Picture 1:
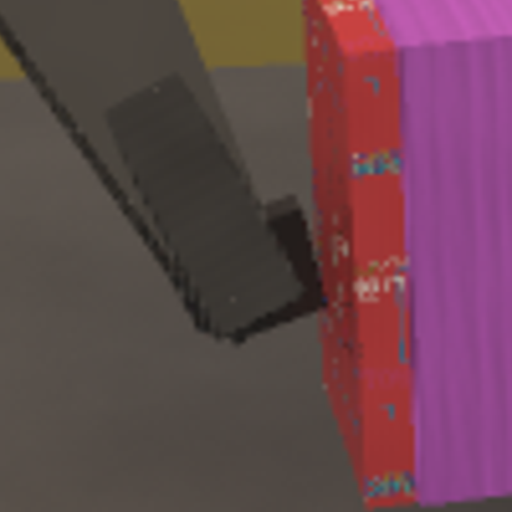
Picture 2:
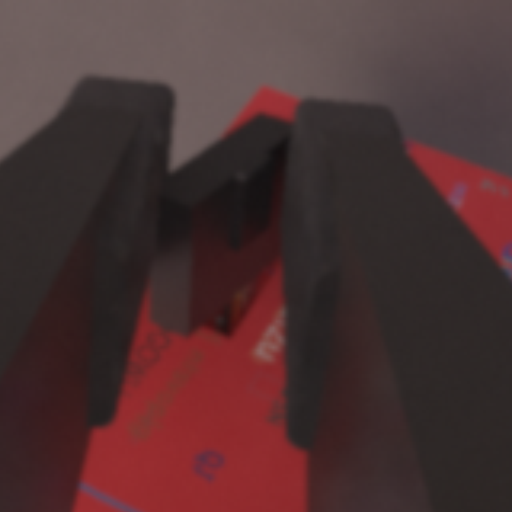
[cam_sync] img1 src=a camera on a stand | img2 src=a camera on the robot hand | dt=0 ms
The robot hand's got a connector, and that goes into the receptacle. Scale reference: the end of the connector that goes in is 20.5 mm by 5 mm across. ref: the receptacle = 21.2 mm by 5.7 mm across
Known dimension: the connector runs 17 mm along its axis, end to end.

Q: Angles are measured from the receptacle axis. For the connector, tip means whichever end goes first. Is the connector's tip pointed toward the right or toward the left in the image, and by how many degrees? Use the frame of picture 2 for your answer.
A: Toward the right, 3°
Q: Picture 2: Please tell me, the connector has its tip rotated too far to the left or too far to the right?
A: Too far to the right.
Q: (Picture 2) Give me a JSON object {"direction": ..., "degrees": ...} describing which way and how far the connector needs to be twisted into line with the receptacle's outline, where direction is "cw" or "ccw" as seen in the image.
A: {"direction": "ccw", "degrees": 6}
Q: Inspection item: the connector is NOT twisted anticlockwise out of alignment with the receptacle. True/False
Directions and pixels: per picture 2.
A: True
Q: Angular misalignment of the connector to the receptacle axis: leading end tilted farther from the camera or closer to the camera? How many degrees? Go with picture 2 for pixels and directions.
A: Closer, 13°
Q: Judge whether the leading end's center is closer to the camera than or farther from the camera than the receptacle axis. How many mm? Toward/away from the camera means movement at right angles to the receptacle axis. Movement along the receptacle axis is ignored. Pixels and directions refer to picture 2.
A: Closer, 8.0 mm
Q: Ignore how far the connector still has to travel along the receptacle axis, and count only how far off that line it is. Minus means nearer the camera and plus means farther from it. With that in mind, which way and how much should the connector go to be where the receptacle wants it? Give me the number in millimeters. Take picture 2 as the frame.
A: +8.0 mm
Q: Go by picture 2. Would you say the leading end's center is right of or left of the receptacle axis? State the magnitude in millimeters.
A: Left, 3.0 mm
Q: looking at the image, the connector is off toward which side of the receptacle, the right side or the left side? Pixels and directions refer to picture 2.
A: the left side
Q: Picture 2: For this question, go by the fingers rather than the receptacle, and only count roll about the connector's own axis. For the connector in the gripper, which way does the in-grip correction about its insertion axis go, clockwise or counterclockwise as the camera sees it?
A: counterclockwise
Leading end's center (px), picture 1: (310, 250)
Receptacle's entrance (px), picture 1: (344, 293)
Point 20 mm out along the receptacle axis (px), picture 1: (227, 306)
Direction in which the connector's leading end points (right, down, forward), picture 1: [0.92, -0.32, 0.24]
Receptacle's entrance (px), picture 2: (248, 270)
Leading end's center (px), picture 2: (220, 287)
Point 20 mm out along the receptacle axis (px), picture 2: (267, 147)
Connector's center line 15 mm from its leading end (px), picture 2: (227, 171)
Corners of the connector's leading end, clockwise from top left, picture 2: (148, 323), (248, 240), (284, 254), (187, 341)
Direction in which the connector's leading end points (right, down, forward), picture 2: [-0.04, 0.91, 0.40]
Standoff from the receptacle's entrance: 5.3 mm
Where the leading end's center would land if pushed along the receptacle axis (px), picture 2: (216, 317)
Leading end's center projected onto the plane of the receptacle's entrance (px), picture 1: (342, 247)
